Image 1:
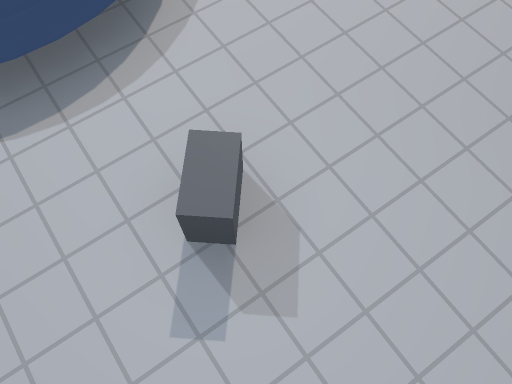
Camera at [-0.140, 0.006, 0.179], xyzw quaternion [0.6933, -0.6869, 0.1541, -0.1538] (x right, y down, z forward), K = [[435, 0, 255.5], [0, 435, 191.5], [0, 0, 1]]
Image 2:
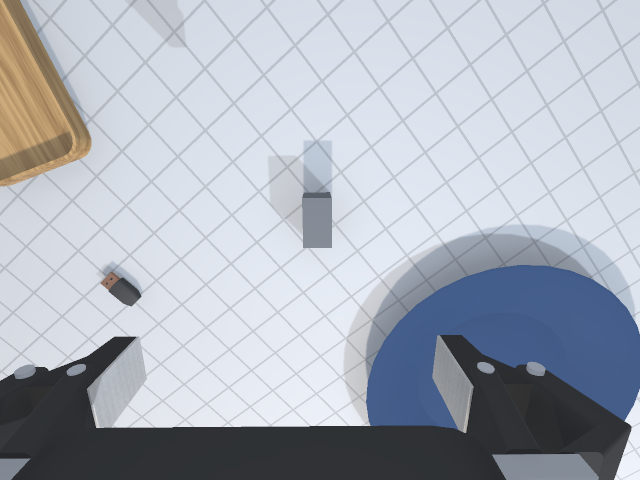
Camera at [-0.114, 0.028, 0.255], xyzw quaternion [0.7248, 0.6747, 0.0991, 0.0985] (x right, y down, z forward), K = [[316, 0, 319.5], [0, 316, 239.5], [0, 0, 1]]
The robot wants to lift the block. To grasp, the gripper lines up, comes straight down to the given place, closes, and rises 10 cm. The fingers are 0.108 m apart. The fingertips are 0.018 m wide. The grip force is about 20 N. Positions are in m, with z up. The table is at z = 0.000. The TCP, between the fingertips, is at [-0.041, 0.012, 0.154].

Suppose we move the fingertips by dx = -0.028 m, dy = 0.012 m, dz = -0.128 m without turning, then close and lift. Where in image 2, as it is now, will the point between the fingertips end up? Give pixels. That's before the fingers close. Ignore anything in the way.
[316, 213]

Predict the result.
It's held firmly, and lifts cleanly.

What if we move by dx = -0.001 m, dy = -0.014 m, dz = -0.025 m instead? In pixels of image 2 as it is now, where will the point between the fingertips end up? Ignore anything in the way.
[262, 322]

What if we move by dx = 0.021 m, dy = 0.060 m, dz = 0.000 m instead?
[448, 394]

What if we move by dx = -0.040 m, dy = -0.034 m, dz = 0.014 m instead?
[159, 280]

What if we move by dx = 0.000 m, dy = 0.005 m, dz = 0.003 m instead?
[301, 362]
